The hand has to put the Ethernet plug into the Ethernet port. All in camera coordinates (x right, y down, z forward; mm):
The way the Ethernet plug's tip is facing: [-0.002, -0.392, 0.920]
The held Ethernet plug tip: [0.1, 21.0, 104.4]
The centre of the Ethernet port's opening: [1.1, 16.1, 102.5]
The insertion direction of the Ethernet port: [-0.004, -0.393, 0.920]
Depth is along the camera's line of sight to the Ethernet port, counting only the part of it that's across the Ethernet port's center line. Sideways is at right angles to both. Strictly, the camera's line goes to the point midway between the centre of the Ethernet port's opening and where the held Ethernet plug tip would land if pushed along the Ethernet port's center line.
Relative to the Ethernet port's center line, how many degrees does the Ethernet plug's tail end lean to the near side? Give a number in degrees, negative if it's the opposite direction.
0
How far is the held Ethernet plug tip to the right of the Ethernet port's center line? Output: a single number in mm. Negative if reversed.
-1
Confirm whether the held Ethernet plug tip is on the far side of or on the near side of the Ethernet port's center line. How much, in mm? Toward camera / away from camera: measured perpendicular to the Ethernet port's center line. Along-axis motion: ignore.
5 mm to the far side
